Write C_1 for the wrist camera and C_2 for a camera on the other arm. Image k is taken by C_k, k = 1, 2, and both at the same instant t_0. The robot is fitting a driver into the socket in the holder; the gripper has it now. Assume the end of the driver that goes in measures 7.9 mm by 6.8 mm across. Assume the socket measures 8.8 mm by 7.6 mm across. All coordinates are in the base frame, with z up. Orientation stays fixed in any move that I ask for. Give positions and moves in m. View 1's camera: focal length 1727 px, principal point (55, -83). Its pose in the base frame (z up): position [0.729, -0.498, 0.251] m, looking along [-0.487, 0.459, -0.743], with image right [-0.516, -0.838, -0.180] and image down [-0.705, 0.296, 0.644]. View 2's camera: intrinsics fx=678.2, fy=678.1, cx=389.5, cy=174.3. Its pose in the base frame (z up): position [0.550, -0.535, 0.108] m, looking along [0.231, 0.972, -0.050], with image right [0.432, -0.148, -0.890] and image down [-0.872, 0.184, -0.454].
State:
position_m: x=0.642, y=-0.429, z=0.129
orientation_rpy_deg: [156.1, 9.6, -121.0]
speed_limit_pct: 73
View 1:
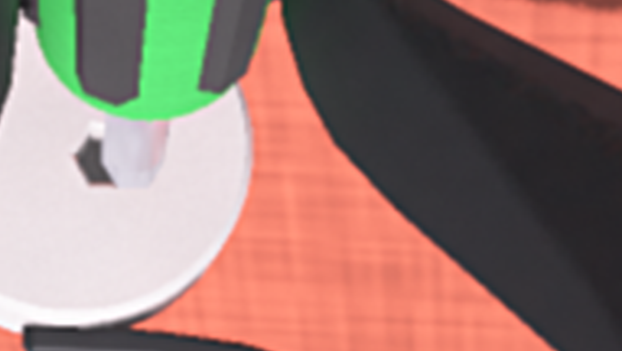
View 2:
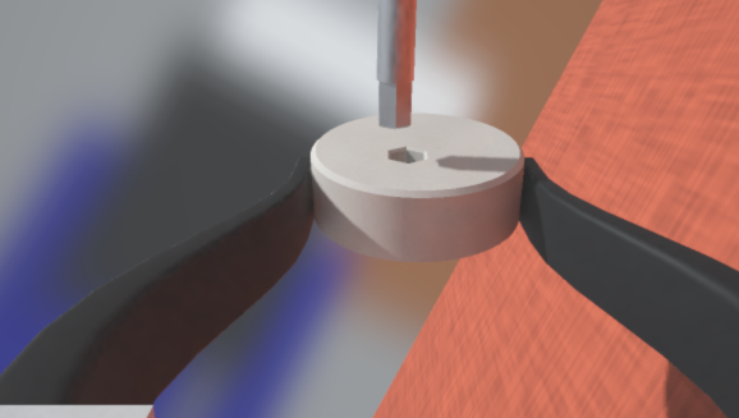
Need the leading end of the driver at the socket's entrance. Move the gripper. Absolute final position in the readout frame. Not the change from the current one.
x=0.639, y=-0.422, z=0.123
